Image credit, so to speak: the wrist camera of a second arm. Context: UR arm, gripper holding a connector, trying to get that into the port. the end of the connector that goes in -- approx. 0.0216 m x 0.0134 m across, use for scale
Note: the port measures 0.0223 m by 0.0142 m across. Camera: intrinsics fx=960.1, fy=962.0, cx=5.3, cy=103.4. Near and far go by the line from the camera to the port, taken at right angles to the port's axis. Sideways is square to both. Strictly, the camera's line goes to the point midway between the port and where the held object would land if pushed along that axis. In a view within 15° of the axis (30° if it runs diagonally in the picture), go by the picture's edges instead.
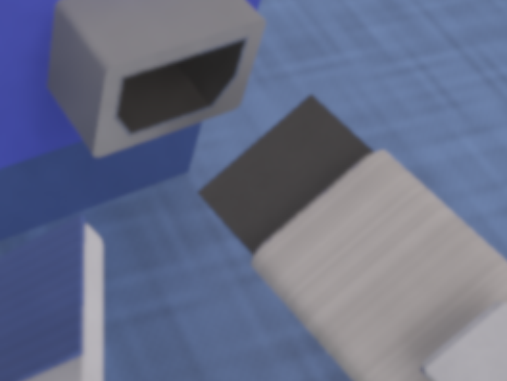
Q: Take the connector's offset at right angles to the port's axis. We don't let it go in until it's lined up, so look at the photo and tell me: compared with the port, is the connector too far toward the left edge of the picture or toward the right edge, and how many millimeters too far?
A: Toward the right edge, 3 mm
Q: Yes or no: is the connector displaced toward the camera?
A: No
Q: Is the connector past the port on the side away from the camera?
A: Yes
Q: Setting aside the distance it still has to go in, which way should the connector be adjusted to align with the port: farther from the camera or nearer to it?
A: Nearer
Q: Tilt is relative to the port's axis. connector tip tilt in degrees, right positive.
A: -4
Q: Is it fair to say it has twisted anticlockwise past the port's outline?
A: Yes
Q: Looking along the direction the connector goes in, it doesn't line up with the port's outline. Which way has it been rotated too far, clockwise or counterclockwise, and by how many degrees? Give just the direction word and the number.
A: counterclockwise 32
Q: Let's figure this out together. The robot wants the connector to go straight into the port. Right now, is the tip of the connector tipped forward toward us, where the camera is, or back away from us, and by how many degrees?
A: Forward toward us, 3 degrees.
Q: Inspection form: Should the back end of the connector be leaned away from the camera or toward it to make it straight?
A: The back end should be leaned 3° toward the camera.
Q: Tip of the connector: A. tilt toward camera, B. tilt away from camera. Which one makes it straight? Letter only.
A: B
